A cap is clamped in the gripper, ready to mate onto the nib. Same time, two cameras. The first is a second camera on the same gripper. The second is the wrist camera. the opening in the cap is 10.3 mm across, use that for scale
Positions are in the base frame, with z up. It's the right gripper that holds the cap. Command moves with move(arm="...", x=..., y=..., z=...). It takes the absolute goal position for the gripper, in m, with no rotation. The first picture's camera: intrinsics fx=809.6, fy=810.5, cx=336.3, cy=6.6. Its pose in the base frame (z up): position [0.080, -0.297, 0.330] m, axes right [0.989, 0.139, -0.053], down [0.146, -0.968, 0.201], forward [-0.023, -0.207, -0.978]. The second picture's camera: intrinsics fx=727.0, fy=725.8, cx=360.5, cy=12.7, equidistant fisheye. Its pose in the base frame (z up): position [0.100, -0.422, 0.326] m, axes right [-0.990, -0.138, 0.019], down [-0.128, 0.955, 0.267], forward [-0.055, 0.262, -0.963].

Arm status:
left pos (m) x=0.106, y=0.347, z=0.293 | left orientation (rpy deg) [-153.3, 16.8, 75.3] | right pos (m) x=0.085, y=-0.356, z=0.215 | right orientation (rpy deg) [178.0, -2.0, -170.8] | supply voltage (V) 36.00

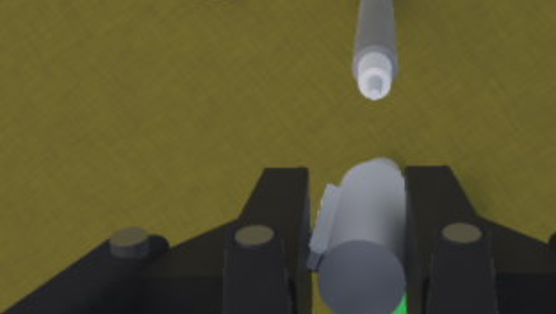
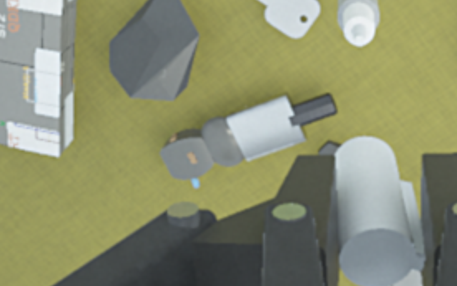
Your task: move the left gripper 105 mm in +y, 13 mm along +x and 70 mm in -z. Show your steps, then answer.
Now at x=0.106, y=0.347, z=0.293
Move by x=0.013, y=0.105, z=-0.070
x: 0.106 + 0.013 = 0.119
y: 0.347 + 0.105 = 0.452
z: 0.293 - 0.070 = 0.223
So: move(arm="left", x=0.119, y=0.452, z=0.223)
